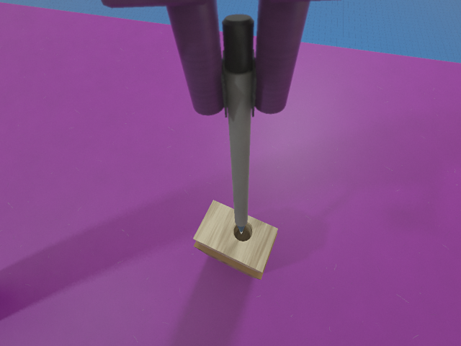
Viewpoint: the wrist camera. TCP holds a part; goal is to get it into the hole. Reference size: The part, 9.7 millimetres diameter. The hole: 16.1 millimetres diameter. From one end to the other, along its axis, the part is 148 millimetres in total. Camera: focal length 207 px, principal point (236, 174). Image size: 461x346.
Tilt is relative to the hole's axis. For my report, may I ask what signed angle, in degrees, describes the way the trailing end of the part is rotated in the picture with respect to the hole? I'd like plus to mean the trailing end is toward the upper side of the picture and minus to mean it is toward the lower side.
+14.9°
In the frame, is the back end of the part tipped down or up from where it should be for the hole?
up
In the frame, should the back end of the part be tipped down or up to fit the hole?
down
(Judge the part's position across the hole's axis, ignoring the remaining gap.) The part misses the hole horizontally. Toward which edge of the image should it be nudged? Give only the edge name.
right
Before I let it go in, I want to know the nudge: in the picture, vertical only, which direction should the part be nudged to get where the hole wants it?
Up
